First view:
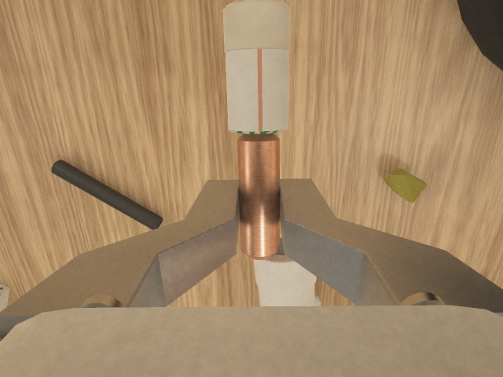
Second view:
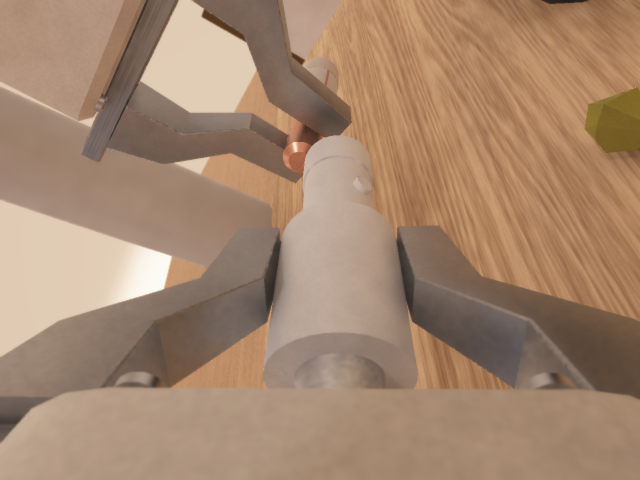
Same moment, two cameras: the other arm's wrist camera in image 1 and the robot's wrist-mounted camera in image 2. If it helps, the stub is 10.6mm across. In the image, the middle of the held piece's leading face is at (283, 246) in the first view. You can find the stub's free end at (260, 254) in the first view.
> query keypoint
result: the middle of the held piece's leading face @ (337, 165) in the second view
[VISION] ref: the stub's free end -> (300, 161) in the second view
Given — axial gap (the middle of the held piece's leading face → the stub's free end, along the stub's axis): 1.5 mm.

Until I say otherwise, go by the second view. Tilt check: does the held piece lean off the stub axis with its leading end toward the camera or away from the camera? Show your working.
Leading end at (337, 165)
50 mm back along its center line: (338, 299)
If it were straight, that would be at (321, 303)
The difference has a component of 6.5 px toward the camera
At about 3.28 px/mm, that's 6.5 / 3.28 = 2.0 mm
Its tail end leans asin(2.0 / 50) = 2° that way, so its leading end points away from the camera
So: away
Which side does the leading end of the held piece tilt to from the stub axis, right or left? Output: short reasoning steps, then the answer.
Leading end at (337, 165)
50 mm back along its center line: (338, 299)
If it were straight, that would be at (321, 303)
The difference has a component of 15.7 px right
At about 5.08 px/mm, that's 15.7 / 5.08 = 3.1 mm
Its tail end leans asin(3.1 / 50) = 4° that way, so its leading end points left
So: left
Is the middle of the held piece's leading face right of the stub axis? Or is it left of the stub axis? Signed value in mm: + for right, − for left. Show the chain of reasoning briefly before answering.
Leading end at (337, 165), stub at (300, 161)
Gap along the axis ≈ 1.5 mm
Pushed straight on, it lands at (338, 162)
Its miss has a component of 37.5 px right
Scale that way ≈ 3.5 px/mm
Offset = 37.5 / 3.5 = 10.7 mm
So: 10.7
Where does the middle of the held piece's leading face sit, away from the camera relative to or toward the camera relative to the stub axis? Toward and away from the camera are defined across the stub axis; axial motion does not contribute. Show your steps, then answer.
The second view: leading end at (337, 165), stub at (300, 161)
The first view: leading end at (283, 246), stub at (260, 254)
Let g be the gap along the axis, d the offset away from the second view's camera, and s the offset to the right in the second view
s ≈ 10.7 mm
In the second view it looks -1.6 mm out along the axis: 0.55 g + 0.83 d - 0.06 s = -1.6
In the first view it looks -2.4 mm out along the axis: 0.89 g - 0.22 d - 0.39 s = -2.4
Solving: g = 1.5 mm, d = -2.1 mm
So: toward
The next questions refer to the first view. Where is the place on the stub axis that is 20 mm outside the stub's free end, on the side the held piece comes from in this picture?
(261, 317)
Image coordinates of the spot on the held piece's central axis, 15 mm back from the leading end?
(286, 289)
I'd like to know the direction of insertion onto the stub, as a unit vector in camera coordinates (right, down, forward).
[-0.02, -0.96, -0.27]
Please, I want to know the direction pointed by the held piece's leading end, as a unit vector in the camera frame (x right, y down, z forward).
[-0.09, -0.95, -0.30]
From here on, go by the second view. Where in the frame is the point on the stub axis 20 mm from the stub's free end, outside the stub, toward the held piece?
(290, 204)
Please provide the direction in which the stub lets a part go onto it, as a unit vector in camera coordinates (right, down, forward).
[0.09, -0.67, 0.73]
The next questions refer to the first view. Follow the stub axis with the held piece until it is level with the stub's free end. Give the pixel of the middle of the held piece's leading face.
(283, 241)
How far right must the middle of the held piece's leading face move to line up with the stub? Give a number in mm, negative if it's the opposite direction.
-6.7
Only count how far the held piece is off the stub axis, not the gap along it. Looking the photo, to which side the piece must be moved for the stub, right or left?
Left
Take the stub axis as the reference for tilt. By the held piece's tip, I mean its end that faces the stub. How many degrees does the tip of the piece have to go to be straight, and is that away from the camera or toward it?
2°, away from the camera
